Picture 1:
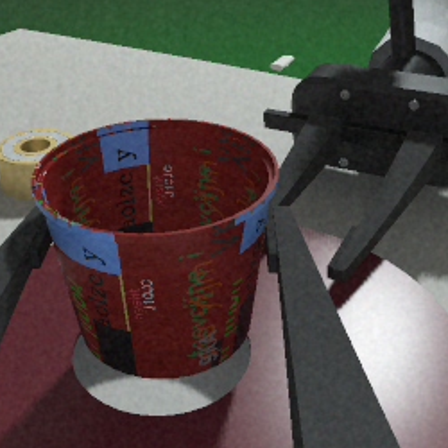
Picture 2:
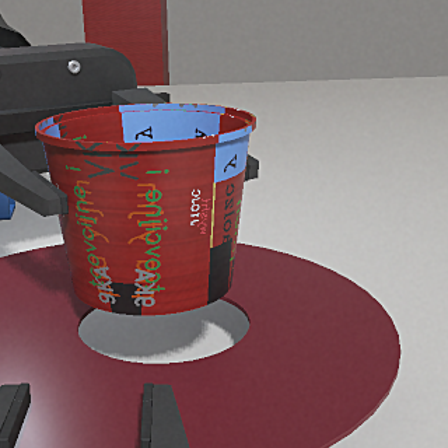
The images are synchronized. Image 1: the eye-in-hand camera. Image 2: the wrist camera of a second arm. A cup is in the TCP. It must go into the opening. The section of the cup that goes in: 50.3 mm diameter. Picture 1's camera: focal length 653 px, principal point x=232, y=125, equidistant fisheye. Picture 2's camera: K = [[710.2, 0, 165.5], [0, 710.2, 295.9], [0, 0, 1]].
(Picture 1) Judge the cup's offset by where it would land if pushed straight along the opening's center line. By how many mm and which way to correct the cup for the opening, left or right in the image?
2 mm left
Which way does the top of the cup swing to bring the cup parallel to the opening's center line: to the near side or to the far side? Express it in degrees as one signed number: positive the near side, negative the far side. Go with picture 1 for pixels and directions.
0
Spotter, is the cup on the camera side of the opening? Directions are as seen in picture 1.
Yes
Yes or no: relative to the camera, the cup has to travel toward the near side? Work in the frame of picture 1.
No
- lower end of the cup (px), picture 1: x=165, y=318
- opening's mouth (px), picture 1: x=160, y=348
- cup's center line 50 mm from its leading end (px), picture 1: x=154, y=169
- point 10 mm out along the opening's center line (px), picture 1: x=158, y=324
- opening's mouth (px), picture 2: x=163, y=321
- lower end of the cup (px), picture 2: x=152, y=281
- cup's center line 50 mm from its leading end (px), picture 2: x=145, y=122
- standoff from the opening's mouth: 14 mm
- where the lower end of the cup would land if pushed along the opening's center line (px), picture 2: x=154, y=321
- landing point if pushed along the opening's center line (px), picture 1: x=168, y=352
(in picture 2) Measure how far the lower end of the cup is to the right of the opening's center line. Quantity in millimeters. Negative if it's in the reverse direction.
-3
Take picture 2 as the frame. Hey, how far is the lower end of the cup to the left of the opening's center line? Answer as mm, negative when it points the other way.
+3
